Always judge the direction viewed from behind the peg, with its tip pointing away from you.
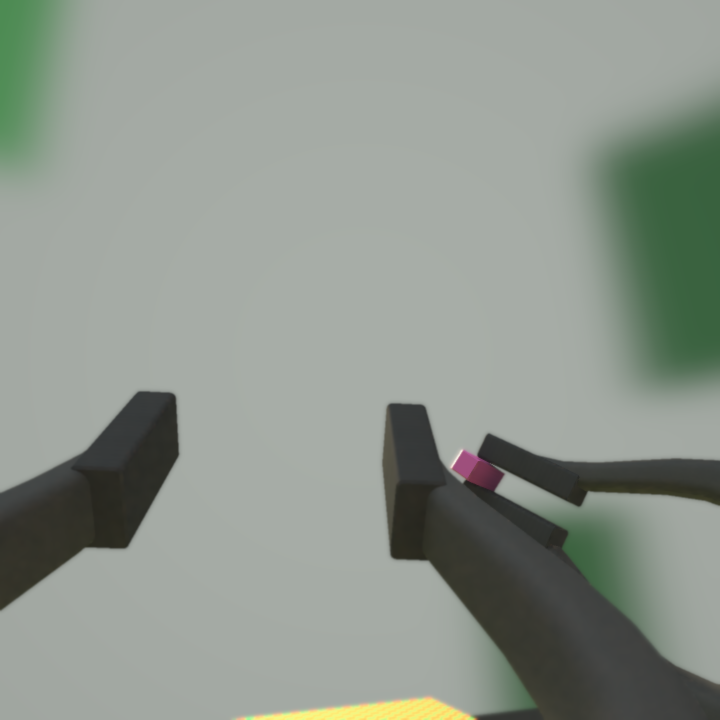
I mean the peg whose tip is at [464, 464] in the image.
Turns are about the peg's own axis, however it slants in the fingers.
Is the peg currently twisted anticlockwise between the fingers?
yes
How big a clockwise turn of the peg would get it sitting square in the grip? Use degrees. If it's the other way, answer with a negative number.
+7
